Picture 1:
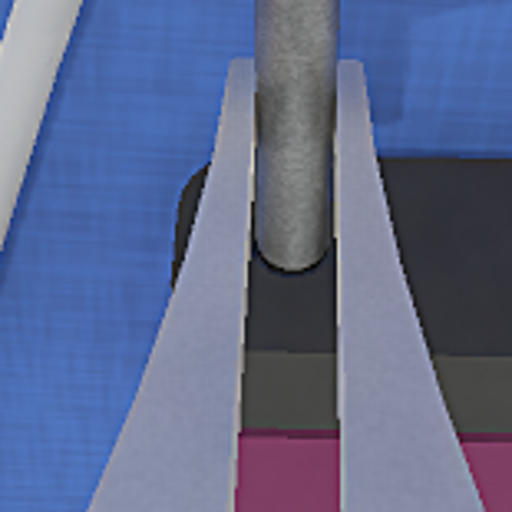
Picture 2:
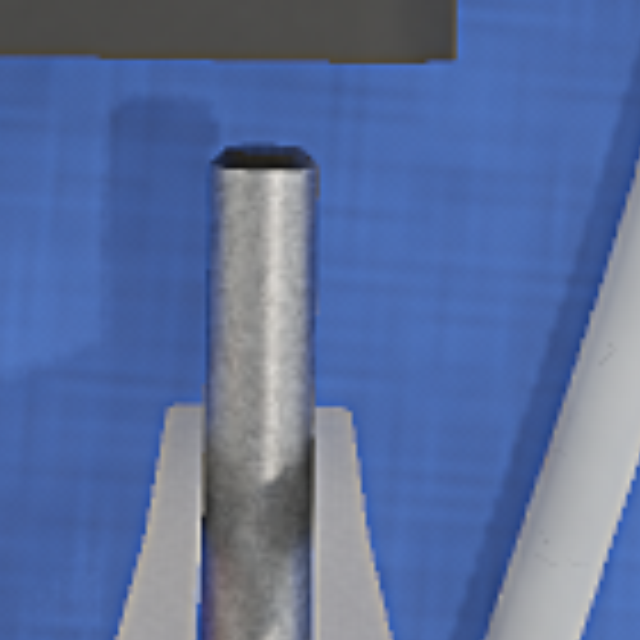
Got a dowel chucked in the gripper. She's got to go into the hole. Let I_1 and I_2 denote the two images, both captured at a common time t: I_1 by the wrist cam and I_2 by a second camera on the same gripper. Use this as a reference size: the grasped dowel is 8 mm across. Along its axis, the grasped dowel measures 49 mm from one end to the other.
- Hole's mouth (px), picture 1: (292, 236)
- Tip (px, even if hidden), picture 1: (292, 241)
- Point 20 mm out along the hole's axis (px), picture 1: (294, 133)
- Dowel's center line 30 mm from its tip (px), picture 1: (296, 73)
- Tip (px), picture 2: (264, 148)
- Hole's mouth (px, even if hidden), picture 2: (267, 49)
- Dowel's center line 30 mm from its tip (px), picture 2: (256, 563)
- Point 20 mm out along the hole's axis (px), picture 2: (262, 317)
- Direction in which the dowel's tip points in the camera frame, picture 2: [0.02, -1.00, 0.01]
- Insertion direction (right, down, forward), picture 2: [0.02, -1.00, 0.01]
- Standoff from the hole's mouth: 6.9 mm
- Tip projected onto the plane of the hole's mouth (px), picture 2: (266, 53)
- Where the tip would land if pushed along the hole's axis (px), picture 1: (292, 274)
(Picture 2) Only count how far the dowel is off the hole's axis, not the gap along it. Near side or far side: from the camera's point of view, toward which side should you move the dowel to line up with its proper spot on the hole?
Far side
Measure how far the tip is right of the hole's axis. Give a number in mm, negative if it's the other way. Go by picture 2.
-0.1
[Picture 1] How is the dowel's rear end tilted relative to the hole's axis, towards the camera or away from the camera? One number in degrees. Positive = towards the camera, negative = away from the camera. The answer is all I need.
0
